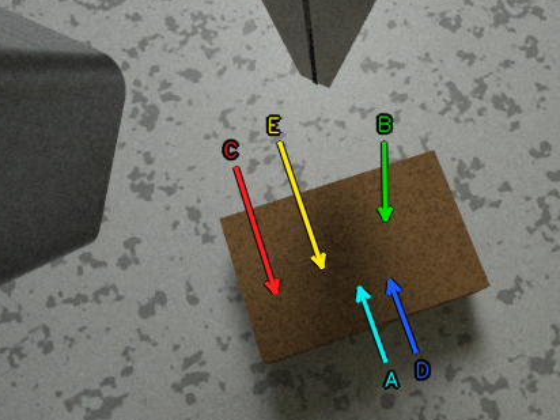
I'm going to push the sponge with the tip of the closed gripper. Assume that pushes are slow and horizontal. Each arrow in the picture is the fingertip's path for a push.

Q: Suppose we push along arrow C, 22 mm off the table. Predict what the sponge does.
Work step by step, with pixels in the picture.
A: The push goes from (236, 168) to (275, 292).
In the picture, it goes mostly down.
The center of mass is at (351, 258).
The push's line passes left of the center of mass.
Pushing down, left of the center of mass, turns it counterclockwise.
Answer: It slides, and turns counterclockwise by about 35° (seen from above).
